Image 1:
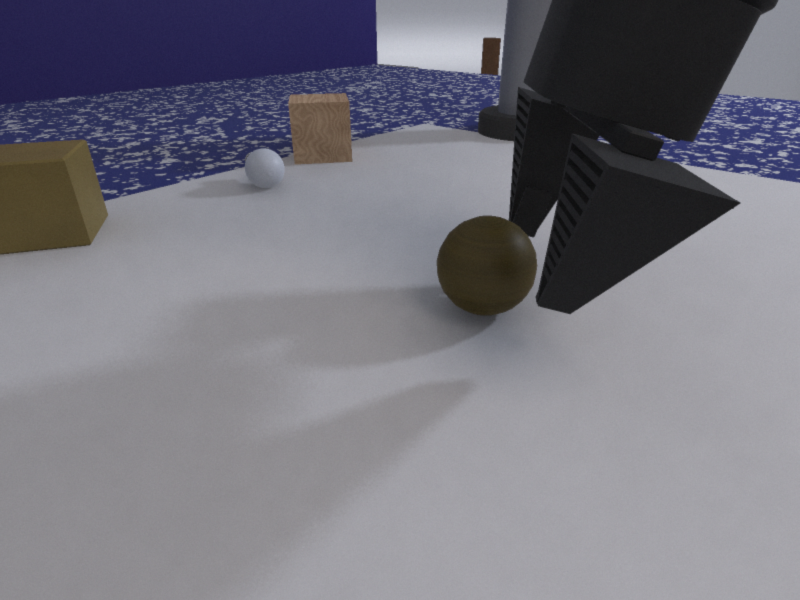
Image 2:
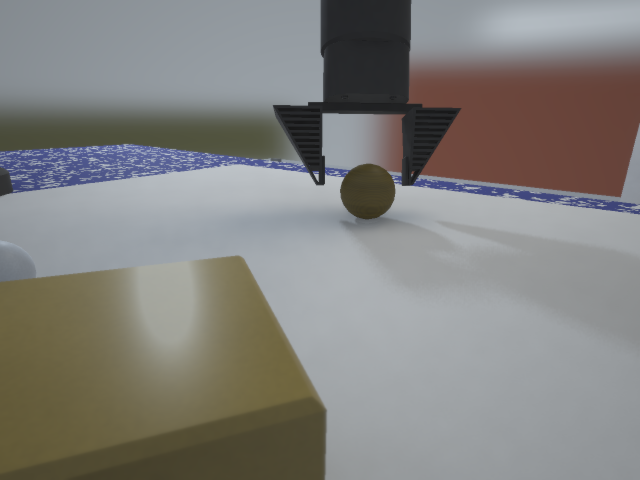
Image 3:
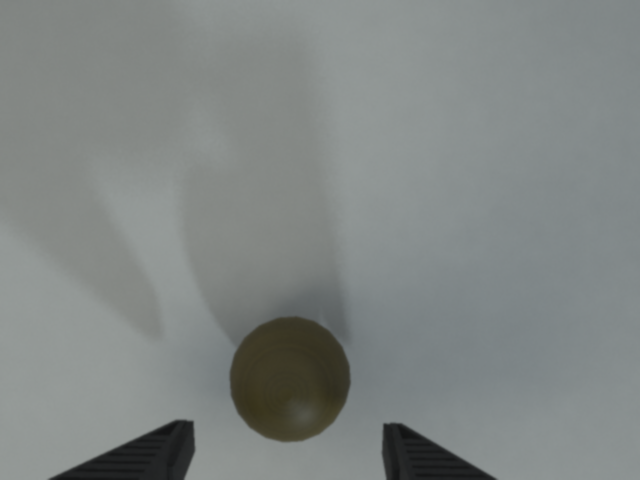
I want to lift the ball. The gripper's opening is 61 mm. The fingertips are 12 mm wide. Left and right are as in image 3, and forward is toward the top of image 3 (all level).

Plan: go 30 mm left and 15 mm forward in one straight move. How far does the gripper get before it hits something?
About 15 mm
